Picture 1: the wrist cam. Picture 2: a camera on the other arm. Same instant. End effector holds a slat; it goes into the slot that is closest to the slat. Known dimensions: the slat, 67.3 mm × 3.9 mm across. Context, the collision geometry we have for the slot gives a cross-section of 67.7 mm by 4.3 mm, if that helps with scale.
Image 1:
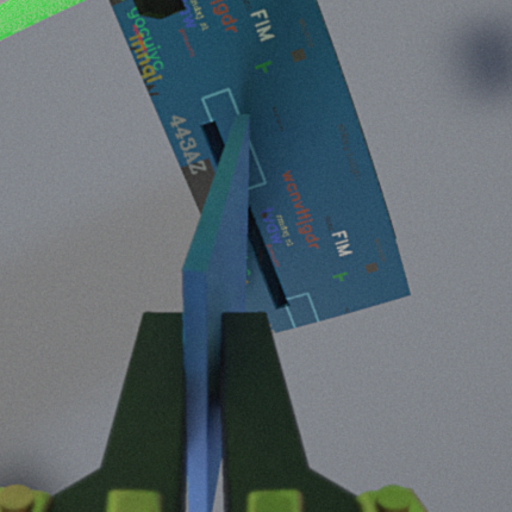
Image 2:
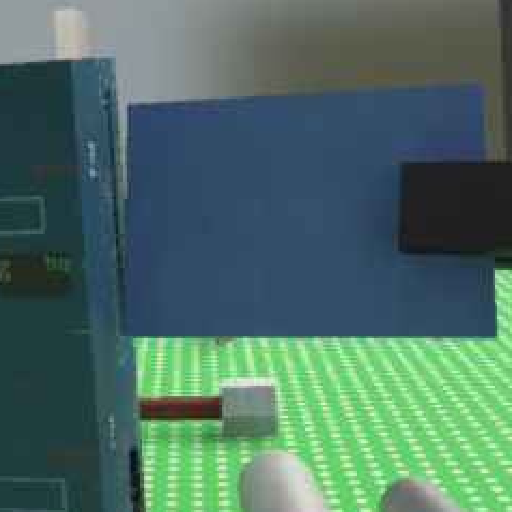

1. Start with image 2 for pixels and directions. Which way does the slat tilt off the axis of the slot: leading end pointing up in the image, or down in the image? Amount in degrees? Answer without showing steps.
1° up

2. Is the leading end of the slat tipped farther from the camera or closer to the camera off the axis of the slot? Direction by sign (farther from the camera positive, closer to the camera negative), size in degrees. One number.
1

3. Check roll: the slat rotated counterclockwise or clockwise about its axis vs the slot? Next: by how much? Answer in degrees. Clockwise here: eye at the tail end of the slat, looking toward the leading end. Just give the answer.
22° clockwise

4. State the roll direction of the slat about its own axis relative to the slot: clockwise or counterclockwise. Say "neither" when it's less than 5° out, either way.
Clockwise

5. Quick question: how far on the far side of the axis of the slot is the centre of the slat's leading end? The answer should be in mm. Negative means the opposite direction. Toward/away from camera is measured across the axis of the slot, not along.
1

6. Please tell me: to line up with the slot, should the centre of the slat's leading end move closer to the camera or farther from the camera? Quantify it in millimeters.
1 mm closer

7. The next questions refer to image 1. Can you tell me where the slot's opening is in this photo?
(247,220)

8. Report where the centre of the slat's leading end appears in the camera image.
(241,219)

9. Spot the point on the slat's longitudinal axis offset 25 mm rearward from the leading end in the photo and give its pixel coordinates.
(233,256)

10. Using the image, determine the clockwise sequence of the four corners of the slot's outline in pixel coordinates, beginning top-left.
(201,125), (214,120), (288,304), (276,307)

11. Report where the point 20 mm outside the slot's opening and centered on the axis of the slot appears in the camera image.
(242,249)

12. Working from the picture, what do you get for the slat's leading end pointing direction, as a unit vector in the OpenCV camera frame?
[0.14, -0.34, 0.93]

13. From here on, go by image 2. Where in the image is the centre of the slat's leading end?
(126,218)

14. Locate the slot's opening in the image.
(116,212)

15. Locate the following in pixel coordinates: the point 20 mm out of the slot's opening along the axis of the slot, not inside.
(187,209)

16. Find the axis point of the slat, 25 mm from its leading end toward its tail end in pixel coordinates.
(215,216)

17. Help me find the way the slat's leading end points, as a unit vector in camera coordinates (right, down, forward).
[-0.95, 0.04, 0.32]

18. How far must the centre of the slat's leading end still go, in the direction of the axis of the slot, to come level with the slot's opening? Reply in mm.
3 mm

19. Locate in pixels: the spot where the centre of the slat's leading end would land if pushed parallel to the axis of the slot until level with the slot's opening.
(117,219)

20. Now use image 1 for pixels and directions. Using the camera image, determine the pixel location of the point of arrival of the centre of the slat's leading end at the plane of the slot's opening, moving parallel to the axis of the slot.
(242,215)

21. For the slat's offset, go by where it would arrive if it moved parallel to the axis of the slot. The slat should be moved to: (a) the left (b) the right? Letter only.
b

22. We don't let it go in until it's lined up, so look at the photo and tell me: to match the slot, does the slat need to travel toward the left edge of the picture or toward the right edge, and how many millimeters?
Toward the right edge, 2 mm

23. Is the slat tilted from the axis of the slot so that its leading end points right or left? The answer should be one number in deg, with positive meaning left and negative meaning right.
0
